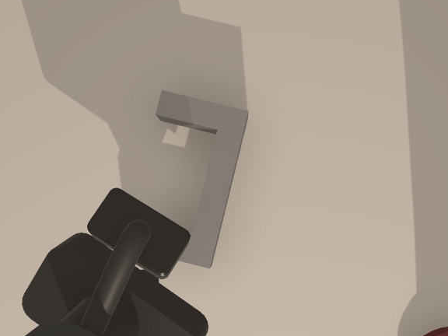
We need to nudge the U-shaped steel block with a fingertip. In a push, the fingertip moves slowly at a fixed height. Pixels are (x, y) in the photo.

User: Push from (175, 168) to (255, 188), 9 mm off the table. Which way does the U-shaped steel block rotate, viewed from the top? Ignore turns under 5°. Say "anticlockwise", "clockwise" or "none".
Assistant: clockwise
